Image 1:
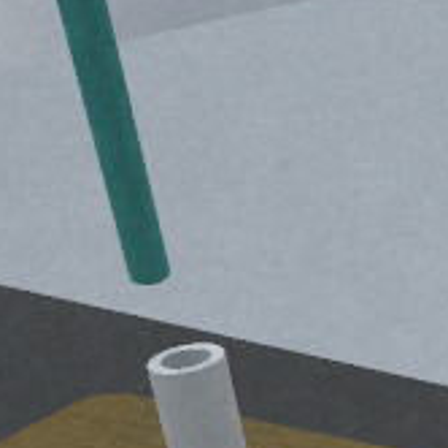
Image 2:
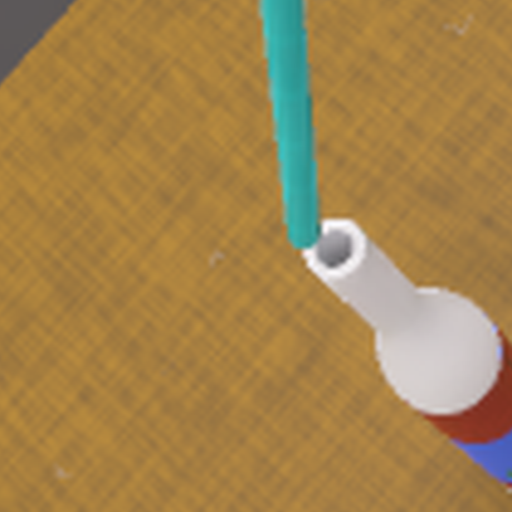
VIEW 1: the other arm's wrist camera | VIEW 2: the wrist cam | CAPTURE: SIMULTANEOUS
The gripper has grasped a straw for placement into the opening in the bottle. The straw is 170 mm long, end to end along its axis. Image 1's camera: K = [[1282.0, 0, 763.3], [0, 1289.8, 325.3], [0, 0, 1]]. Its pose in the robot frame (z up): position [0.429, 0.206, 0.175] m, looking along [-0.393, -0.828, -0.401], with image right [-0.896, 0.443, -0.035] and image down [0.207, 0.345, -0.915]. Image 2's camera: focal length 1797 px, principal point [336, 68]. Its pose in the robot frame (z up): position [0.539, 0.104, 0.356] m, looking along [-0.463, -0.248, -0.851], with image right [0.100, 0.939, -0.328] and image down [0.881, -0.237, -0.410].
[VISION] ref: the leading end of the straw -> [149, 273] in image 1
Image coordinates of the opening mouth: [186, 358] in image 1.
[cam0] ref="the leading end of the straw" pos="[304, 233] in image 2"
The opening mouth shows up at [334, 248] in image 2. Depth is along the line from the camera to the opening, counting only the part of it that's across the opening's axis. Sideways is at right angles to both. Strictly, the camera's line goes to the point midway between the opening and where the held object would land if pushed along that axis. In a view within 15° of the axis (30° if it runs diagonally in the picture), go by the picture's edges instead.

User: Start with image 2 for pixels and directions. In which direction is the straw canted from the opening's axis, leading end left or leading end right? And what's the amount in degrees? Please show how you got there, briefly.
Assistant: Leading end at [304, 233]
50 mm back along its center line: [289, 82]
If it were straight, that would be at [170, 104]
The difference has a component of 113.2 px right
At about 7.35 px/mm, that's 113.2 / 7.35 = 15.4 mm
Its rear end leans asin(15.4 / 50) = 18° that way, so its leading end points left
Final answer: 18 degrees left
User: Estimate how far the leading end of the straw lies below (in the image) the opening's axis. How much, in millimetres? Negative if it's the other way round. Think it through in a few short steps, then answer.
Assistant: Leading end at [304, 233], opening at [334, 248]
Gap along the axis ≈ 12.7 mm
Pushed straight in, it lands at [332, 260]
Its miss has a component of 12.0 px down in the image
Scale that way ≈ 5.99 px/mm
Offset = 12.0 / 5.99 = 2.0 mm
Final answer: 2.0
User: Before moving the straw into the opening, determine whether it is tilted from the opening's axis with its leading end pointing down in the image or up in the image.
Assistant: down
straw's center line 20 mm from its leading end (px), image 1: [117, 145]
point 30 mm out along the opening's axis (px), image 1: [136, 146]
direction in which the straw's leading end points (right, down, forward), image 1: [-0.11, 0.76, 0.64]
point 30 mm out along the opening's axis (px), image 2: [266, 180]
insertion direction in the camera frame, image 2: [0.33, 0.41, 0.85]
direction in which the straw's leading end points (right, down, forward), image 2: [0.02, 0.47, 0.88]
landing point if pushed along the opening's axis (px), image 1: [170, 359]
